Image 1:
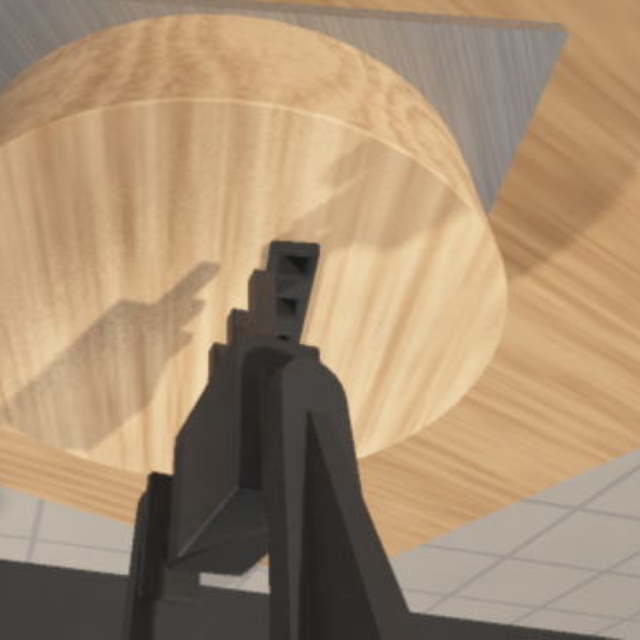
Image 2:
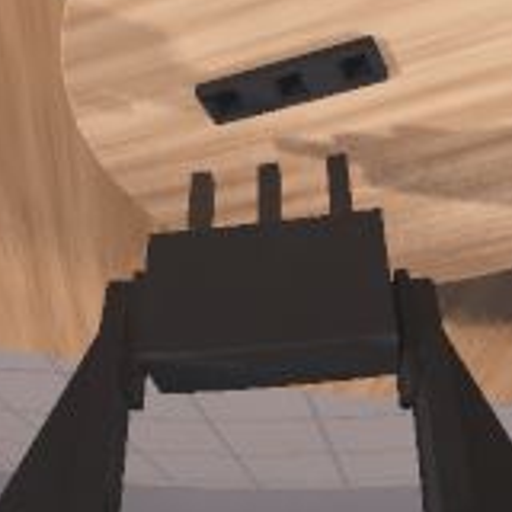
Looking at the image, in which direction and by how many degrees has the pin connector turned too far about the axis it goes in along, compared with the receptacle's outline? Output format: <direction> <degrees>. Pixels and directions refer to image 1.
clockwise 14
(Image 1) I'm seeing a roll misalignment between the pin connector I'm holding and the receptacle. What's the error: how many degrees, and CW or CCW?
14° CW
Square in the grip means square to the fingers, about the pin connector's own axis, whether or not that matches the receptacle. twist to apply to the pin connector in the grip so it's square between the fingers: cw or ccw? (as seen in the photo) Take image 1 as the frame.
cw
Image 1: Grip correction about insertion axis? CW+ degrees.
+10°
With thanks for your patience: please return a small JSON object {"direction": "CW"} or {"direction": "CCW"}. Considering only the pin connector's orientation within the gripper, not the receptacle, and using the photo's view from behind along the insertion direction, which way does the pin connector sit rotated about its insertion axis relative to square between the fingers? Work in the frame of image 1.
{"direction": "CCW"}
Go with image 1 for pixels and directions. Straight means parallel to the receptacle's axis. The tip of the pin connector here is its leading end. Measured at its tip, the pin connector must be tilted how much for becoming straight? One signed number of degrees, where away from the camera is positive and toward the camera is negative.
+5°
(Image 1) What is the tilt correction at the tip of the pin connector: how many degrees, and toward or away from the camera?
5° away from the camera
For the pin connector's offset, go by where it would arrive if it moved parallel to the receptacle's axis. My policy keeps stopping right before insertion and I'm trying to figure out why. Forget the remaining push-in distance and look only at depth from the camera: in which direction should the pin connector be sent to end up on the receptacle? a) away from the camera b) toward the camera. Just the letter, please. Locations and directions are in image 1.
a
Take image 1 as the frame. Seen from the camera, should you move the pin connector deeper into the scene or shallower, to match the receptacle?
Deeper
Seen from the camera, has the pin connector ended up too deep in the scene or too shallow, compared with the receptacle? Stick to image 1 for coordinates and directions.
Too shallow
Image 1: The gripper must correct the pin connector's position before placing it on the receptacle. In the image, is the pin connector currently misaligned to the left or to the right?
To the left
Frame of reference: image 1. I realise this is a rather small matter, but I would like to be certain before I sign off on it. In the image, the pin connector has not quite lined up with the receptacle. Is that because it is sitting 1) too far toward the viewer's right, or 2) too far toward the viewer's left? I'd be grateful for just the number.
2
